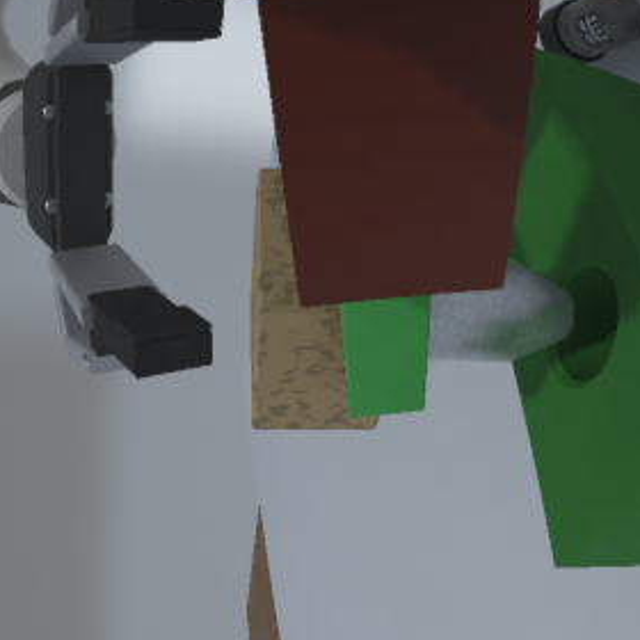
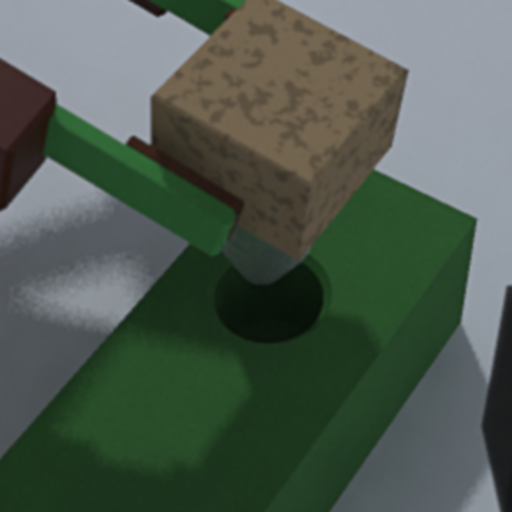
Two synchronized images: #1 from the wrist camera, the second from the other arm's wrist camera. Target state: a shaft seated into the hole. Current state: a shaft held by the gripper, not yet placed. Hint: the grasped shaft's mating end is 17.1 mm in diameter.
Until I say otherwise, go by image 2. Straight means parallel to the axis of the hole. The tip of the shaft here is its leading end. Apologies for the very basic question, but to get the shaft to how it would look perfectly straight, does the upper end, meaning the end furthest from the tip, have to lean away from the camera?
Yes
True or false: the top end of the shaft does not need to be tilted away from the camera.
False
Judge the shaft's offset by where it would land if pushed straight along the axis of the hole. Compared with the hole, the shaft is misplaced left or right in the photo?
Left
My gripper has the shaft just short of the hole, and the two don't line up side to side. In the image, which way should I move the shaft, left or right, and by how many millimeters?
Right, 1.2 mm
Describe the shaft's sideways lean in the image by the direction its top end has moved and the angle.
Right, 5°
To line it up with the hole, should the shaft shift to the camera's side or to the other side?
the camera's side
